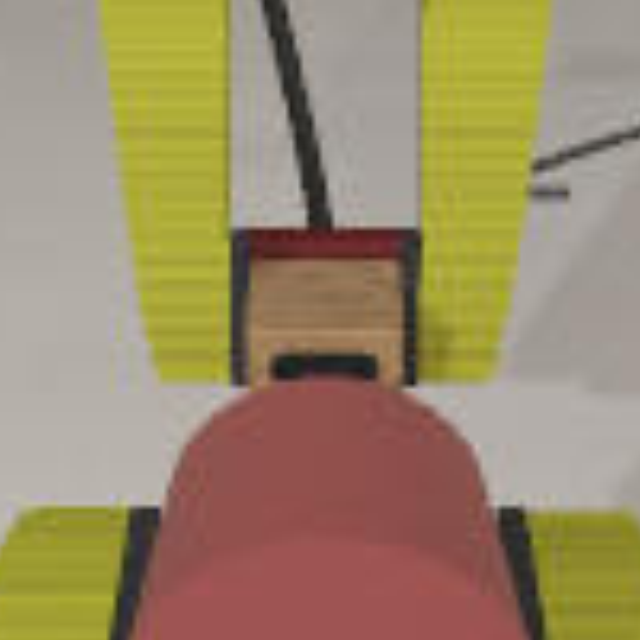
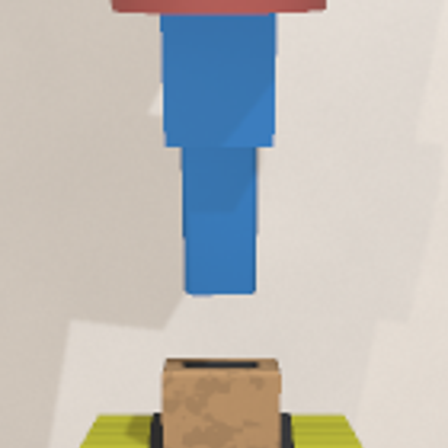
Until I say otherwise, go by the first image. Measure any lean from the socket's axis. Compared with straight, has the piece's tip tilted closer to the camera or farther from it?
Farther from the camera.
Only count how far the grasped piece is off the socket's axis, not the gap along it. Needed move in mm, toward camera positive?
-2.3 mm
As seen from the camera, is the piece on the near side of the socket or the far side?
near
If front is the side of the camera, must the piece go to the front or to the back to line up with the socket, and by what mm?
To the back, 2.3 mm.
